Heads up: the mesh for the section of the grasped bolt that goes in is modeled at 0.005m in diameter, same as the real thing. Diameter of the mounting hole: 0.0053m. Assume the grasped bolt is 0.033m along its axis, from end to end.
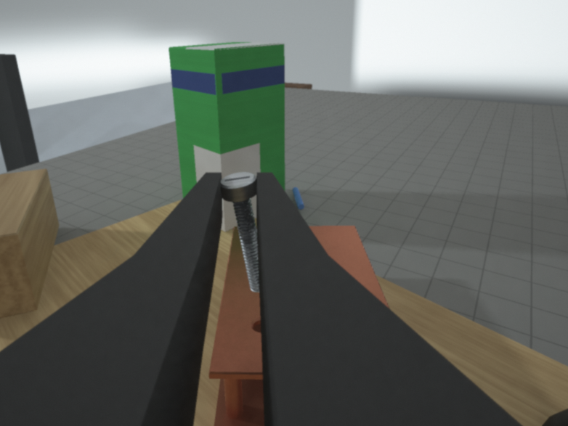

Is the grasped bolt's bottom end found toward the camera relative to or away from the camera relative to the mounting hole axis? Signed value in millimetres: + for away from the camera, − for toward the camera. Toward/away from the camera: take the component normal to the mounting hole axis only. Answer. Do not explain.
-3.6
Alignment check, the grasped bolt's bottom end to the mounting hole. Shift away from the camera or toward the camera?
Away
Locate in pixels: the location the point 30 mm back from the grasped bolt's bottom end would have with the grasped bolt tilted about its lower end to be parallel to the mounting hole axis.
(255,189)
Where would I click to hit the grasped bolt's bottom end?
(258,287)
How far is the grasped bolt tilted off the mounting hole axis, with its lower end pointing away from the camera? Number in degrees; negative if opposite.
0
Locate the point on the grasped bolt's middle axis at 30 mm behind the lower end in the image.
(239,190)
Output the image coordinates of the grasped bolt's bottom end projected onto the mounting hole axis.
(260,279)
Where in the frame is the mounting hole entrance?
(261,324)
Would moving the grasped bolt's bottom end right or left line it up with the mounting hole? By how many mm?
Right, 0.5 mm
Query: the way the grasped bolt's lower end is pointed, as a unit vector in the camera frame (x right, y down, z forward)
[0.17, 0.93, 0.33]
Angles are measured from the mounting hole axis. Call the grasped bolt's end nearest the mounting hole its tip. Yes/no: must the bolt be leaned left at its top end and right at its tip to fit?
no
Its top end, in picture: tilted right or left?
left
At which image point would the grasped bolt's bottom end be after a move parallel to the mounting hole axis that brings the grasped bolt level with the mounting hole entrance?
(260,333)
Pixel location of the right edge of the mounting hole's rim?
(270,324)
